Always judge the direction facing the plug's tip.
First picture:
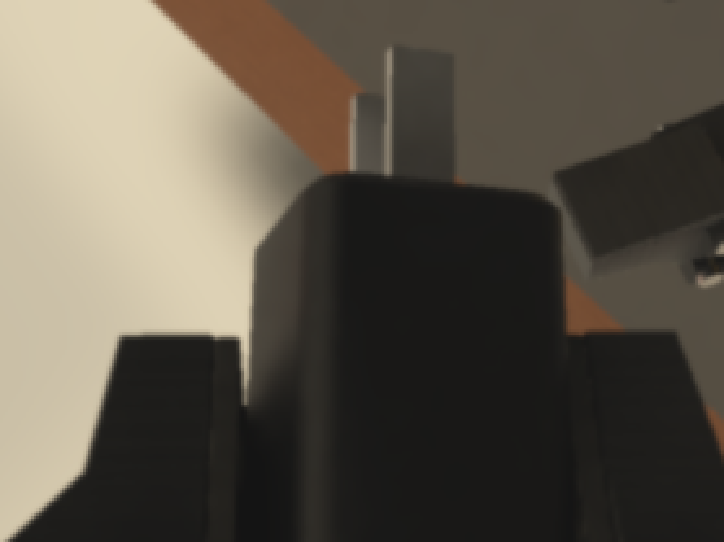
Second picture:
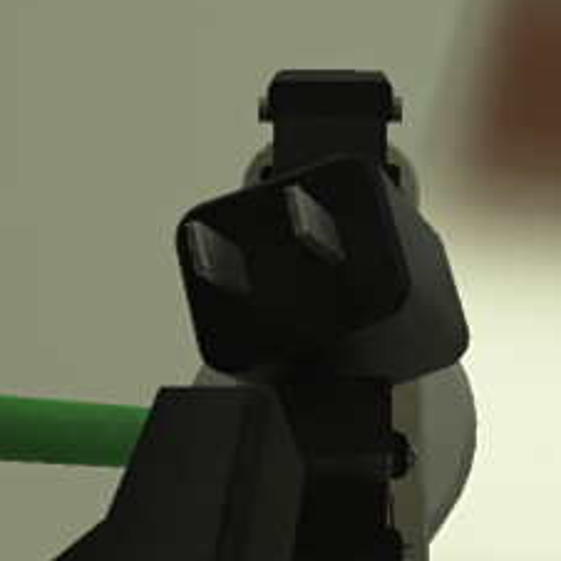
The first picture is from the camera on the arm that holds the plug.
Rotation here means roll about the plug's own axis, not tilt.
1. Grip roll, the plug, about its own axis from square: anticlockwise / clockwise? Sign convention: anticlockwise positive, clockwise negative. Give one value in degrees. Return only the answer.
14
